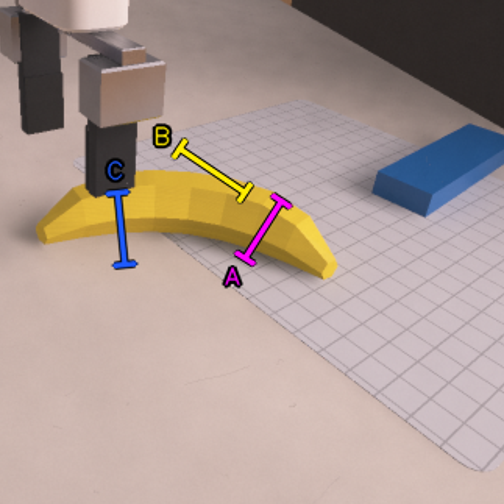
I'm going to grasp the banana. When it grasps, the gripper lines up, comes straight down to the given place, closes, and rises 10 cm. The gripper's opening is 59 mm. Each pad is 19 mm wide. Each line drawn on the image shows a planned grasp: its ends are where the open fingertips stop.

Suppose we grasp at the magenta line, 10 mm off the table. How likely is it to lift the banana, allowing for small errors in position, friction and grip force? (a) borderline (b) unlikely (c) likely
c
